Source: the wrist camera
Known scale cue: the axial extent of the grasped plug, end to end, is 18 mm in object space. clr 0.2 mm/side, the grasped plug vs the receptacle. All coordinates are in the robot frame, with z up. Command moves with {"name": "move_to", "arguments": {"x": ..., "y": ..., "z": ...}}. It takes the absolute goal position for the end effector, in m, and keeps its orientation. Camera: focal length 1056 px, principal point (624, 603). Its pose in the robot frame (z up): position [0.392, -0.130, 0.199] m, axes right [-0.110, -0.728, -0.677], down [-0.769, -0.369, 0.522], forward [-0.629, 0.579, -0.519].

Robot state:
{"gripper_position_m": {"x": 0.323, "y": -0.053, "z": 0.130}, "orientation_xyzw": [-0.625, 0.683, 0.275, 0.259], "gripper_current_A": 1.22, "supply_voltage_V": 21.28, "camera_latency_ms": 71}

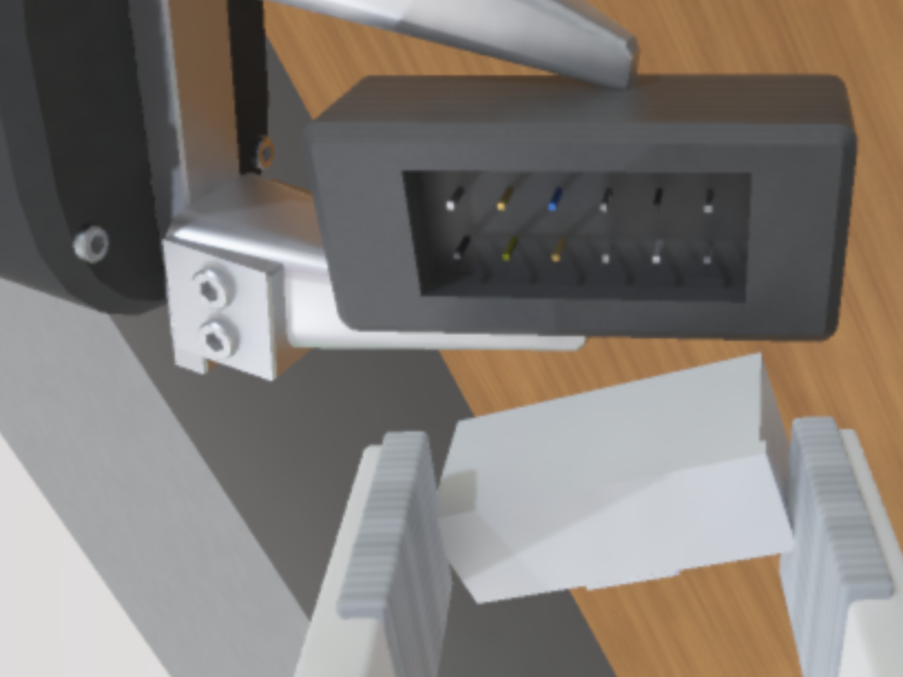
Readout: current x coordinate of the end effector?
0.323 m
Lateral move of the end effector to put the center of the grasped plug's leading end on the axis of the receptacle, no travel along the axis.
{"name": "move_to", "arguments": {"x": 0.346, "y": -0.050, "z": 0.132}}
